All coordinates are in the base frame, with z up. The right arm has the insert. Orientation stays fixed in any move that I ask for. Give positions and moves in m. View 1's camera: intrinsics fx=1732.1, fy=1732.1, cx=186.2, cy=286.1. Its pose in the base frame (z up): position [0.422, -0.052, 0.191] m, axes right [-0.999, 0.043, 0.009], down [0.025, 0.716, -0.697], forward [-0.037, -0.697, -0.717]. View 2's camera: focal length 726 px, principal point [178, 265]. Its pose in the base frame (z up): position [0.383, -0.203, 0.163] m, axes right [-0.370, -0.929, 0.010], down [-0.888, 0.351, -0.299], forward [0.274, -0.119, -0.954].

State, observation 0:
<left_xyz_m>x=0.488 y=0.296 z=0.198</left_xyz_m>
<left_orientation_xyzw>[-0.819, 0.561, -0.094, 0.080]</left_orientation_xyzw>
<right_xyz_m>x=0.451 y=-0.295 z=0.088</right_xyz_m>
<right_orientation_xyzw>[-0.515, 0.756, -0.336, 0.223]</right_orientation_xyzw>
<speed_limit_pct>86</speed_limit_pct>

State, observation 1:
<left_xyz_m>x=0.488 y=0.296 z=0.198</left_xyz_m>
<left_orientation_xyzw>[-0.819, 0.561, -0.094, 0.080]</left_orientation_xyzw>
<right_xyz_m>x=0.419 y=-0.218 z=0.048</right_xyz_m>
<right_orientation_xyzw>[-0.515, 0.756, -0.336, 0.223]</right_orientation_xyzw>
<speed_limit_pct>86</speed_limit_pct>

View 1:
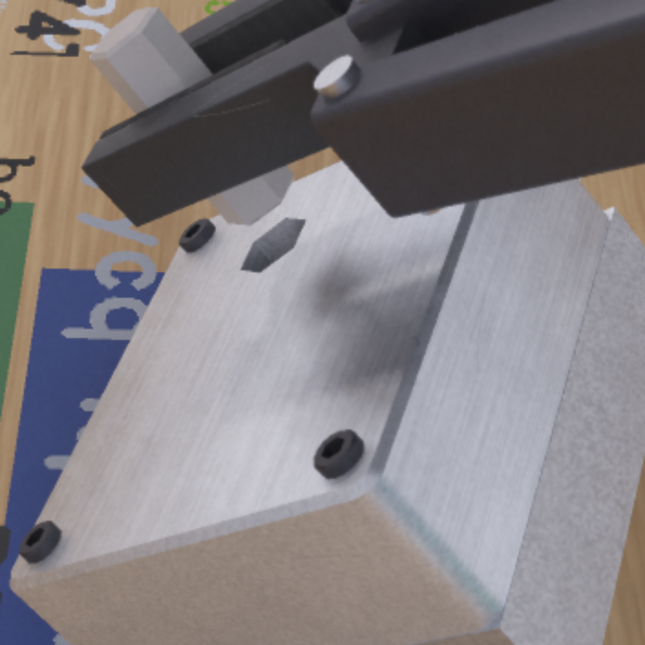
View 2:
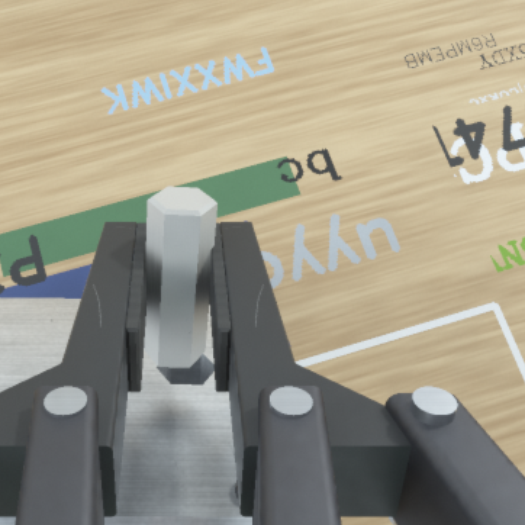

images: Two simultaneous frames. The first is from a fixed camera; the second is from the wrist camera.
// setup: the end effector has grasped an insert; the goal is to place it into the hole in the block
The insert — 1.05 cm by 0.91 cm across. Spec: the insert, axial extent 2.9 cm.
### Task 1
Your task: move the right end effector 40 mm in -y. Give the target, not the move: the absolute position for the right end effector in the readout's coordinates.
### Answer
x=0.419 y=-0.258 z=0.048

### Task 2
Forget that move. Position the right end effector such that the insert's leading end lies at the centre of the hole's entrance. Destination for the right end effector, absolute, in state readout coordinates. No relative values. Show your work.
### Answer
Now at x=0.419 y=-0.218 z=0.048
Move by x=-0.002 y=-0.002 z=-0.009
x: 0.419 - 0.002 = 0.417
y: -0.218 - 0.002 = -0.220
z: 0.048 - 0.009 = 0.039
Answer: x=0.417 y=-0.220 z=0.039

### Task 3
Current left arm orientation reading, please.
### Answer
[-0.819, 0.561, -0.094, 0.080]
